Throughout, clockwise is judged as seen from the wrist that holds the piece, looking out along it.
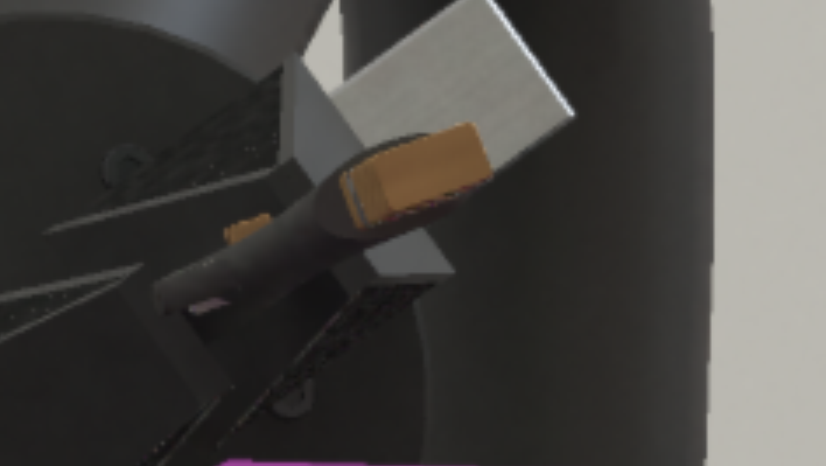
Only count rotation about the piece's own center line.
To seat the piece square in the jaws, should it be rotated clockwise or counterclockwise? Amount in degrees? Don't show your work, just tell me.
clockwise, 16°
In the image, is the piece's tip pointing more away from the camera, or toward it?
toward
